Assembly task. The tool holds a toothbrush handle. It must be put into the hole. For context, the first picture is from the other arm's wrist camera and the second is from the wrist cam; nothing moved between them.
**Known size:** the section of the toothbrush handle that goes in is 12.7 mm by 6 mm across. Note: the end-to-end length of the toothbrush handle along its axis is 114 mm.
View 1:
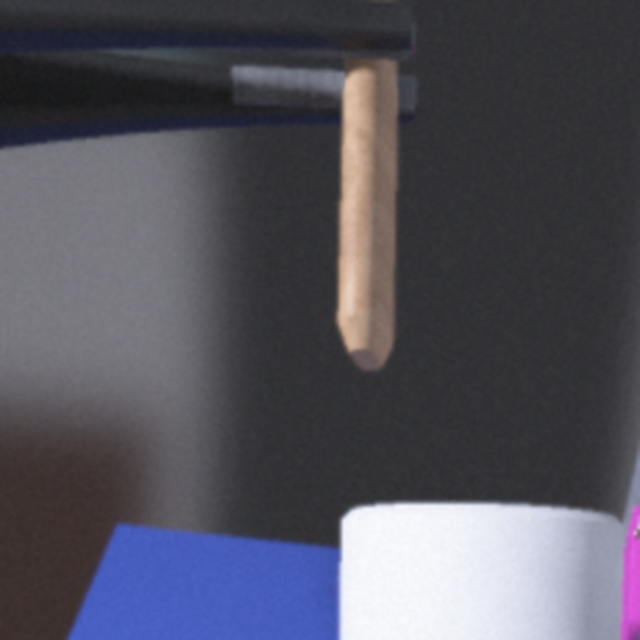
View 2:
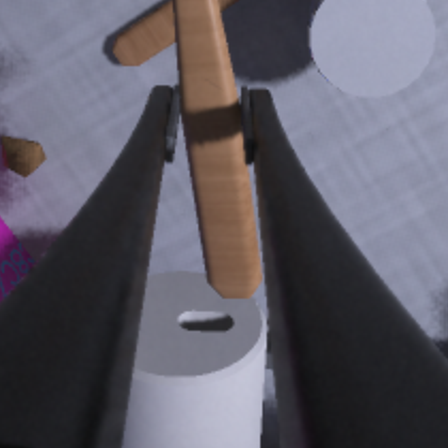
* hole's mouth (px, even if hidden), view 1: (479, 513)
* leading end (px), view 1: (365, 359)
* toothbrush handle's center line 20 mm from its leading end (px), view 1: (368, 230)
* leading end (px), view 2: (236, 293)
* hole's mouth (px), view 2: (205, 321)
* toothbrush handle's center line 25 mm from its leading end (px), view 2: (222, 196)
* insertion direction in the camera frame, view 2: [-0.03, 0.94, 0.33]
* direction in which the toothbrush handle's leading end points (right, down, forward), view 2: [0.13, 0.93, 0.33]
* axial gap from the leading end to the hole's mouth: 21.2 mm
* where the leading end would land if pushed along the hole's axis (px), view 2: (233, 369)
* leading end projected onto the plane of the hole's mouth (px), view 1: (363, 505)

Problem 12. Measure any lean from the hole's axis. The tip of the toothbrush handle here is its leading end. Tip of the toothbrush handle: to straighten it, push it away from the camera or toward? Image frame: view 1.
Away

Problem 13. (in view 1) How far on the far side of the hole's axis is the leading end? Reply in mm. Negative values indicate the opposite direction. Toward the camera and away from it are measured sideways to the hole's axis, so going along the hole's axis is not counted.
-6.4

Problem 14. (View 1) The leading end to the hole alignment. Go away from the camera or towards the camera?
away

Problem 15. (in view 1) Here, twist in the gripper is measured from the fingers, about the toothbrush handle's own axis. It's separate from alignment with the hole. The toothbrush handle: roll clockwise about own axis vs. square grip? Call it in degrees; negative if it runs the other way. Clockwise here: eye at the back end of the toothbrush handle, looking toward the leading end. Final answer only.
12

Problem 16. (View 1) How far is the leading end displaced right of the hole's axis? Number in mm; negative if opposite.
-17.5

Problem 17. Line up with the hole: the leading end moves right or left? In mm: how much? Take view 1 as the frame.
17.5 mm right

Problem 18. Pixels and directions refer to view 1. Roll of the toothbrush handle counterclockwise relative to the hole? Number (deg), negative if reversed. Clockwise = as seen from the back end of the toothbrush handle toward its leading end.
-9

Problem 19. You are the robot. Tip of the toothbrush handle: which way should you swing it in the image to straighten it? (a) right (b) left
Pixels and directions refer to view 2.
b
